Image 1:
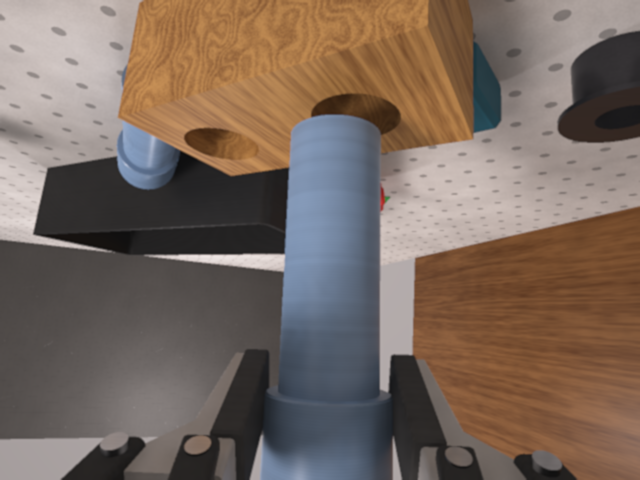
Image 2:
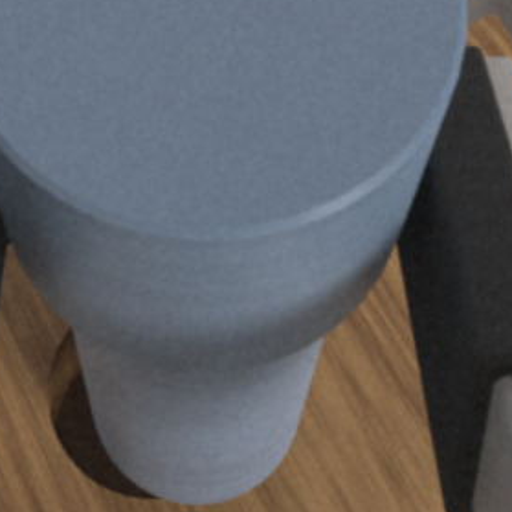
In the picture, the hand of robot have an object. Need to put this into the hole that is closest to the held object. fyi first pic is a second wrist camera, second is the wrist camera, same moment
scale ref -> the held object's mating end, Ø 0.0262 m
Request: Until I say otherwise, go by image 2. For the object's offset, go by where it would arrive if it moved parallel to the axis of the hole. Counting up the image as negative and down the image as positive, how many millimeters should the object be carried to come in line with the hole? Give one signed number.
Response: -2.4 mm
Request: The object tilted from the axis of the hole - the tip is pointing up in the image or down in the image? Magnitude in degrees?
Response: 0 deg
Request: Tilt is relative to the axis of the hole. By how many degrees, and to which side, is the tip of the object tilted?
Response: 2° to the right
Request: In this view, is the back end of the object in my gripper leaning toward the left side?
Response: Yes
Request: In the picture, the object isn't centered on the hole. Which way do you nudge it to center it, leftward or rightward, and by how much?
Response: Leftward, 5.5 mm
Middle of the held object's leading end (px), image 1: [335, 137]
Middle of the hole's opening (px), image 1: [355, 118]
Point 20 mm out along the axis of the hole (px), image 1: [351, 181]
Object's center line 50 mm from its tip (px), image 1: [330, 310]
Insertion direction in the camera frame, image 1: [0.07, -0.98, 0.20]
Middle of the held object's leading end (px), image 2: [196, 393]
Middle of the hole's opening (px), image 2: [150, 389]
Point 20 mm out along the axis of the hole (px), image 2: [153, 346]
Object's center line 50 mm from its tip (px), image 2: [199, 258]
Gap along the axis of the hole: 0.76 cm
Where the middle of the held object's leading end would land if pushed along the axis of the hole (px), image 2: [193, 408]
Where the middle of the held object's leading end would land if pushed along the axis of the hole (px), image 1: [337, 113]
